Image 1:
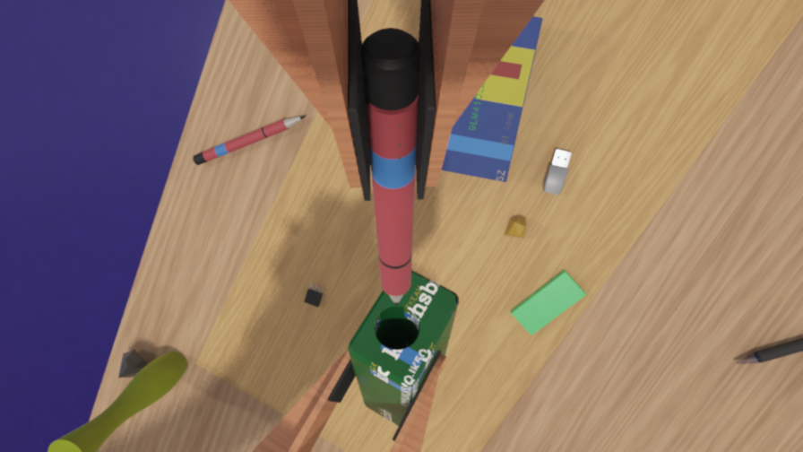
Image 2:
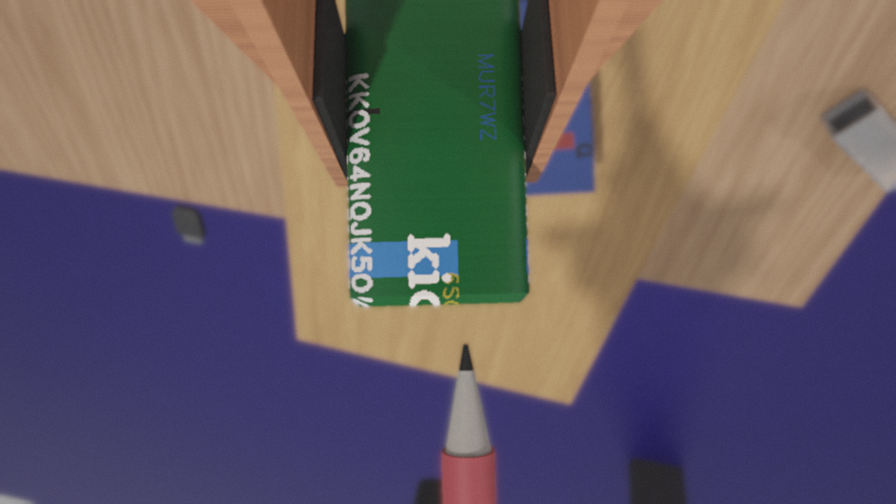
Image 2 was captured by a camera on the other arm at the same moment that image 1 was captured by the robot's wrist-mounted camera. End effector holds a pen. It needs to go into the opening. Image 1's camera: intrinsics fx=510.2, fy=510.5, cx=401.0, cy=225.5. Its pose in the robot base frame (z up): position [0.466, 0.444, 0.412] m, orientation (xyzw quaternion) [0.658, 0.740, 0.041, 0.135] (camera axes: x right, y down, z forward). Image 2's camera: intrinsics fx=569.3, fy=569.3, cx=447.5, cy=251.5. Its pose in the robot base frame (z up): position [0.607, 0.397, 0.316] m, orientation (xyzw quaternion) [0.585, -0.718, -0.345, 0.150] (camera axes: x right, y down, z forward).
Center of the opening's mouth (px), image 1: [397, 327]
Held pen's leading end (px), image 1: [396, 304]
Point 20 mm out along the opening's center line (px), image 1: [396, 305]
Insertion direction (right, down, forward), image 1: [0.00, 0.51, 0.86]
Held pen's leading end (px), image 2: [465, 343]
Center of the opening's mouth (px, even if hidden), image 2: [447, 302]
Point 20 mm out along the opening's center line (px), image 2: [451, 426]
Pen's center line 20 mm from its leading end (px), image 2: [468, 463]
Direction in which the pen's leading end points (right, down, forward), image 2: [-0.02, -1.00, 0.06]
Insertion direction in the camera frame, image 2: [-0.03, -1.00, 0.06]
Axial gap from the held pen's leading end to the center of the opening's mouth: 7.3 mm
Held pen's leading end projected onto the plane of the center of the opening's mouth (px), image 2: [464, 300]
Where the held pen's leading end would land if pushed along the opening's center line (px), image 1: [396, 311]

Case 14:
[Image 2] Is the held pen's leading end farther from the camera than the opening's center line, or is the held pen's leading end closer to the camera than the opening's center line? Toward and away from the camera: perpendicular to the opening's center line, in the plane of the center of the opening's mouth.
Farther

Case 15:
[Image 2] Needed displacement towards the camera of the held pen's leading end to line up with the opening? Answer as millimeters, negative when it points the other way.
4.8

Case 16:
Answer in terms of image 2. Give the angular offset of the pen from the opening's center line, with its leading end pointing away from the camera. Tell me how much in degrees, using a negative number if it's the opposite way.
0
